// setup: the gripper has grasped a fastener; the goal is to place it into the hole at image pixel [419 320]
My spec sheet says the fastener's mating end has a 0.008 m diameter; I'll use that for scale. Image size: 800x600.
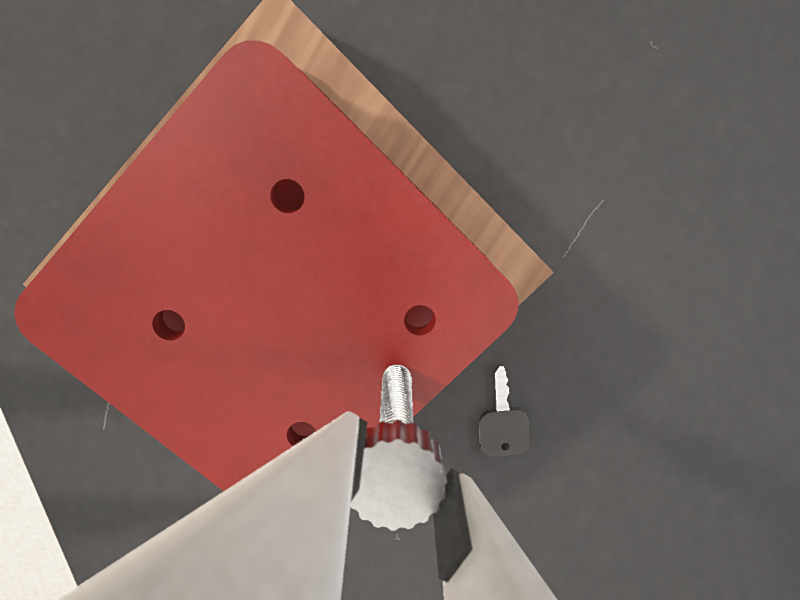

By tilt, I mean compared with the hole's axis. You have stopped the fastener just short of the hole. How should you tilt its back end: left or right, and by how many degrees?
Right, 1.8°
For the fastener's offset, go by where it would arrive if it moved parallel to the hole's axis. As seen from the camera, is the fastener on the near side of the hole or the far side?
far
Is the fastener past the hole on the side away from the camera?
Yes
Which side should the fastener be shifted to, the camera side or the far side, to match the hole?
The camera side, 15 mm.
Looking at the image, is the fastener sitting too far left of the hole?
Yes
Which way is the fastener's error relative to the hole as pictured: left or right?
Left
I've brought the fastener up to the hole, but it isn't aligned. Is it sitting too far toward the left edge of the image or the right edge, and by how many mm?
The left edge, 8 mm
